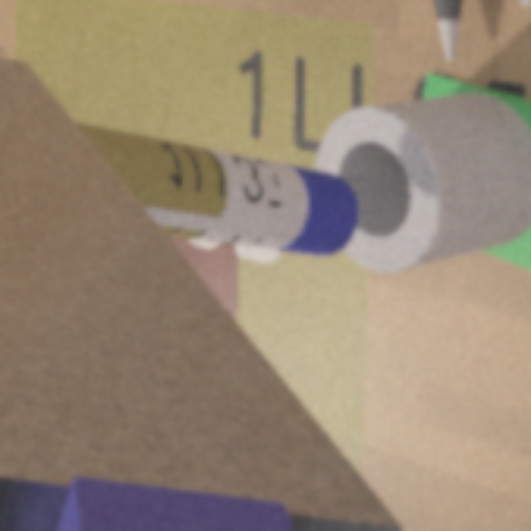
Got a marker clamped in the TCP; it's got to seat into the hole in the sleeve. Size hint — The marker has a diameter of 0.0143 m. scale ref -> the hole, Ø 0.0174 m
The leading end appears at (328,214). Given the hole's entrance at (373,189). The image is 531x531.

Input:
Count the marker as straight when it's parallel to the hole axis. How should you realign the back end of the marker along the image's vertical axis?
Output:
Tilt it down
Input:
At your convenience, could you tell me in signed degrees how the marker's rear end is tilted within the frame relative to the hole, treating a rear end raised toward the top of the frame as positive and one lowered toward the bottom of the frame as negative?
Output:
+12.4°
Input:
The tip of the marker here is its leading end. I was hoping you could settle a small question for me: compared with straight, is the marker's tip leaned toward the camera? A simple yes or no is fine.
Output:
No
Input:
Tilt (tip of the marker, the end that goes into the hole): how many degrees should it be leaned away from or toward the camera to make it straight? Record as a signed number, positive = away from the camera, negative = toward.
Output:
-8.8°
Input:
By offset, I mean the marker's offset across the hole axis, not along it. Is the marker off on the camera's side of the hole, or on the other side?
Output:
the camera's side
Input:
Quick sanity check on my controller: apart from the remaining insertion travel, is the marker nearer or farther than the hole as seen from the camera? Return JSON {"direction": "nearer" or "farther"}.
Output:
{"direction": "nearer"}
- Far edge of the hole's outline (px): (339,196)
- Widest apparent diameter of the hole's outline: 97 px
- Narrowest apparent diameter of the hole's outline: 70 px
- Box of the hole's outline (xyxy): [338, 141, 410, 237]
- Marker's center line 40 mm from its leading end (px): (170,188)
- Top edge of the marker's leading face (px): (325,179)
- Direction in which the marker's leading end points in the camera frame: [0.71, 0.23, 0.66]
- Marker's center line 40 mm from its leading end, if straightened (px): (150,250)
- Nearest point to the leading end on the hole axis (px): (313,200)
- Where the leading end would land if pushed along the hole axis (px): (388,202)
